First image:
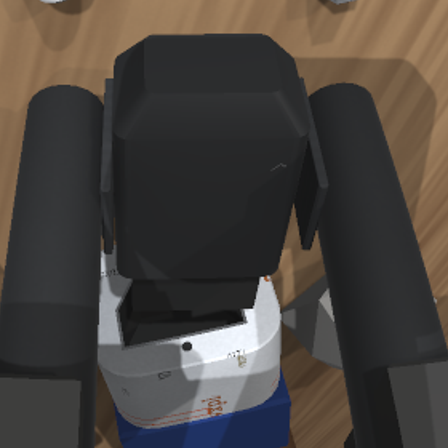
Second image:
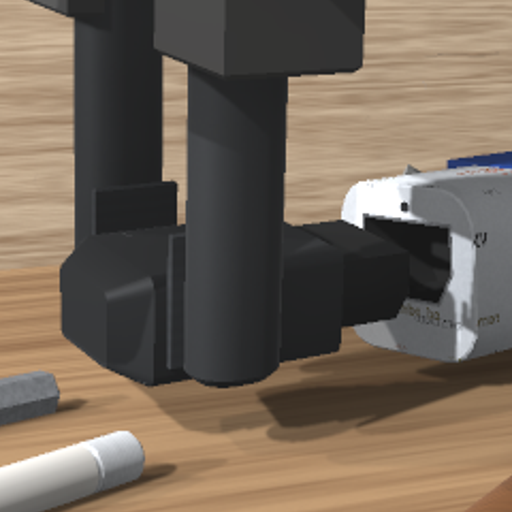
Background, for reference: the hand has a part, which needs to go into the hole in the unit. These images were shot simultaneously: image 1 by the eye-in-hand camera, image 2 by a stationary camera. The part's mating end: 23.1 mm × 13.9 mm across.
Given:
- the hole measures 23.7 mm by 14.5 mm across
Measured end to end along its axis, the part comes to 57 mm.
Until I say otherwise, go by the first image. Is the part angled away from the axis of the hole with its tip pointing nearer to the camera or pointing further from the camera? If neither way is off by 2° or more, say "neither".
neither
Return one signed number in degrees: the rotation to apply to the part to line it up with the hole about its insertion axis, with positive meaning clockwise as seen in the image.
-9
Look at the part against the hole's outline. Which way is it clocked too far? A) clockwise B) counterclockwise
A
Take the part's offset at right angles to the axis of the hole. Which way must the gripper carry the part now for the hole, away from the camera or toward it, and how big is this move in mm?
Toward the camera, 2 mm.
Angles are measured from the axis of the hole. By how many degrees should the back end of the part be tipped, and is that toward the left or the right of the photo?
8°, toward the left.
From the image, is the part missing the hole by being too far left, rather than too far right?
No
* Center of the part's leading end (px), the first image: (191, 281)
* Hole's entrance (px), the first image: (177, 304)
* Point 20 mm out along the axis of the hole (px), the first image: (166, 249)
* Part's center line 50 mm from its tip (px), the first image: (208, 97)
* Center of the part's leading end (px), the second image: (374, 270)
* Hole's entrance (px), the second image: (407, 260)
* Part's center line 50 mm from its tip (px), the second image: (123, 308)
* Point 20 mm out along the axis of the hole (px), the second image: (323, 276)
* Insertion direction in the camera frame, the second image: [0.69, -0.13, 0.71]
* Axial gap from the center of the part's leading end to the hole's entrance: 5 mm
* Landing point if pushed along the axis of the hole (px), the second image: (394, 266)
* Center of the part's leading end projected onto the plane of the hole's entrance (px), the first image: (193, 293)
